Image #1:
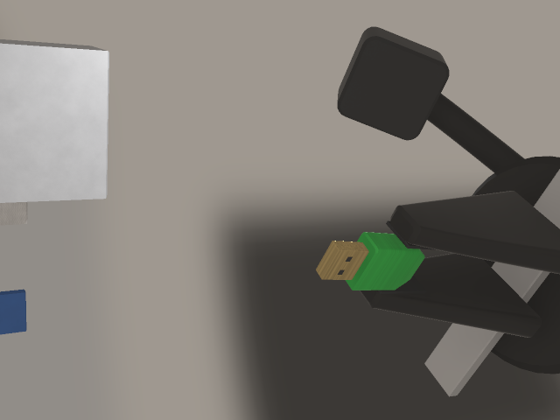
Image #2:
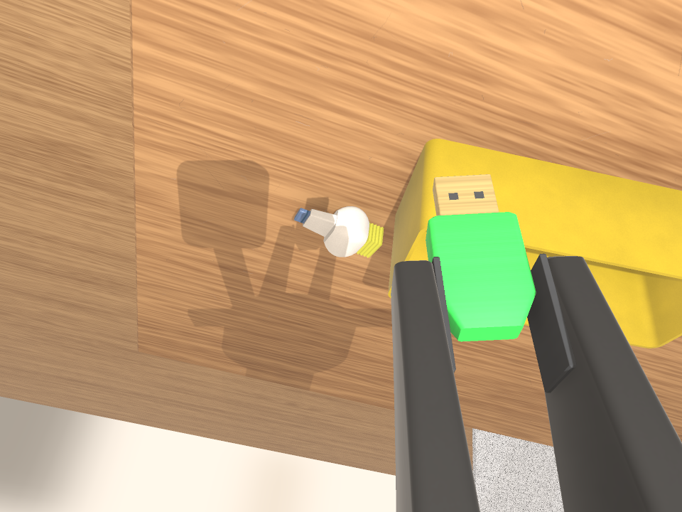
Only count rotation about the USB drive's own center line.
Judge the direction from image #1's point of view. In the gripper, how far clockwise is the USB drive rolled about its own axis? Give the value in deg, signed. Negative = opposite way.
2

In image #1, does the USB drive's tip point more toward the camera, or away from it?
Toward

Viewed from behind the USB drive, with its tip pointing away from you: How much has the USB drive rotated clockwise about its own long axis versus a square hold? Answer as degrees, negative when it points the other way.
-2

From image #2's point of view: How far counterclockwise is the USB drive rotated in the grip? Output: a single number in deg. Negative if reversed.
2

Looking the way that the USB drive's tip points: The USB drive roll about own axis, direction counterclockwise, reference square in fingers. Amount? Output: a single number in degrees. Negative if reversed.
2
